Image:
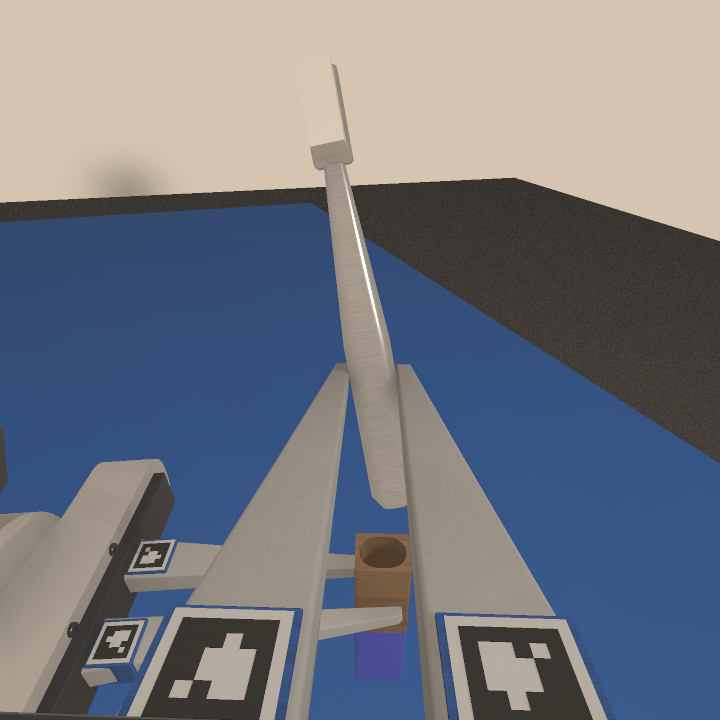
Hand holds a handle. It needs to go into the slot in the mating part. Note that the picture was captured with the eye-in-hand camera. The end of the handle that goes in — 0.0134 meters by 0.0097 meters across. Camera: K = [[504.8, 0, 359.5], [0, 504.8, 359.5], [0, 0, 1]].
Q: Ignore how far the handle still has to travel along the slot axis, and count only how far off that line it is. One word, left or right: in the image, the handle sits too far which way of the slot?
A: right

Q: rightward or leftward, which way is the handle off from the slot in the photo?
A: rightward

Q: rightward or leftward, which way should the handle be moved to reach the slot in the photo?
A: leftward

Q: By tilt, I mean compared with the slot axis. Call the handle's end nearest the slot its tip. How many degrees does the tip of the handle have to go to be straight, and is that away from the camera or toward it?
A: 24°, away from the camera

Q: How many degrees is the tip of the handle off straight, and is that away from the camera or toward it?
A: 24°, toward the camera

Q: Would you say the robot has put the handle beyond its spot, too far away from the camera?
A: No

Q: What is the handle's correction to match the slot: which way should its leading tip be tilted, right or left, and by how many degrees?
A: Left, 13 degrees

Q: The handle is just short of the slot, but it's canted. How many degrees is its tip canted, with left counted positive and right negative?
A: -13°

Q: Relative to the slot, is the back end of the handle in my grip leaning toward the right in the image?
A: No
